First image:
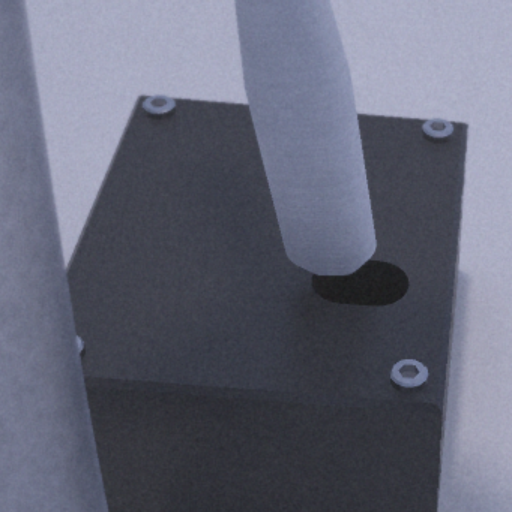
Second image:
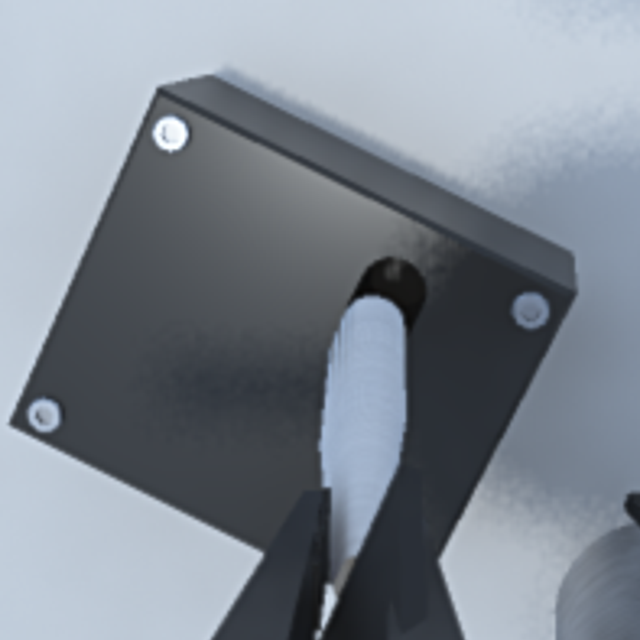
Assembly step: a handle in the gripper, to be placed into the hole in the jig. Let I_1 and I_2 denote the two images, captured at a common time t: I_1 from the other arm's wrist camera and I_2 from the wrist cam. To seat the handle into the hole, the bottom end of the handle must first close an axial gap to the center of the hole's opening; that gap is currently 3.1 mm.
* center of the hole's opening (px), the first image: (360, 281)
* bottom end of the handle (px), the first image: (334, 261)
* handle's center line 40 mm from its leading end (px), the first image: (294, 64)
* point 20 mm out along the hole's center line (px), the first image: (358, 182)
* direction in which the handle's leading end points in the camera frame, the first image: [0.01, 0.53, 0.85]
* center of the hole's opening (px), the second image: (385, 304)
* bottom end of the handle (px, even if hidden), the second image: (367, 330)
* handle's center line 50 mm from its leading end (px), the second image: (361, 475)
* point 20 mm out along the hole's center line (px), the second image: (370, 333)
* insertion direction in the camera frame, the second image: [0.10, -0.16, 0.98]
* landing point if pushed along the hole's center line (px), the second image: (369, 325)
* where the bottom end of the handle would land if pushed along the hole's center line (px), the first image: (334, 276)

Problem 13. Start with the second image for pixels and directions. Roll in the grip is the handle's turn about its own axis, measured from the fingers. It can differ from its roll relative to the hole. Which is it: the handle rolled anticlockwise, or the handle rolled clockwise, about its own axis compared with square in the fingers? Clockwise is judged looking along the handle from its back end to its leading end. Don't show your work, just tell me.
clockwise

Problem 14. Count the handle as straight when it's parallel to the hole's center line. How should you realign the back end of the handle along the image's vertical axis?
Tilt it up

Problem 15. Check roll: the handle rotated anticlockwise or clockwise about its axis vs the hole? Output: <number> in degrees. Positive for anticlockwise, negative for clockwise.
3

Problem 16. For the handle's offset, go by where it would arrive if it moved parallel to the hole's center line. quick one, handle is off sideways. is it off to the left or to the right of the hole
to the left

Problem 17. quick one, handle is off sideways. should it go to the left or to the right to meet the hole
to the right

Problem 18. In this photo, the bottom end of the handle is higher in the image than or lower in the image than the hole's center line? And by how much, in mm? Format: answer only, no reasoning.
lower, 3 mm
